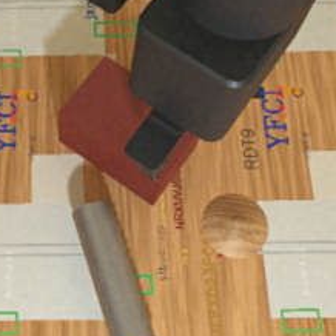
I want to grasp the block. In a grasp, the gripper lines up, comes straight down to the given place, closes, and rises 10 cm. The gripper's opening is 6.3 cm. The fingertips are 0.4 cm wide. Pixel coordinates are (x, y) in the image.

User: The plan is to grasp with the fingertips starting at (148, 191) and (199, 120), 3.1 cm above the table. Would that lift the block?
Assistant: Yes.
